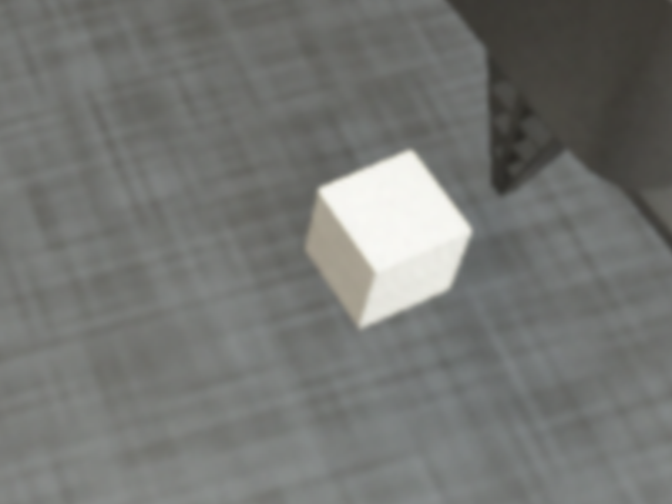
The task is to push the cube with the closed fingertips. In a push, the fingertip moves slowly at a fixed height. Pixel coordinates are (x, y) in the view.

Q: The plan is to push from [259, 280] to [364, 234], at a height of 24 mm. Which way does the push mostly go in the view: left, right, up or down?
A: right

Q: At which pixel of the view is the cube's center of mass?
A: [385, 240]

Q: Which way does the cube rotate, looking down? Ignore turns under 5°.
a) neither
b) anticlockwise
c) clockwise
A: a
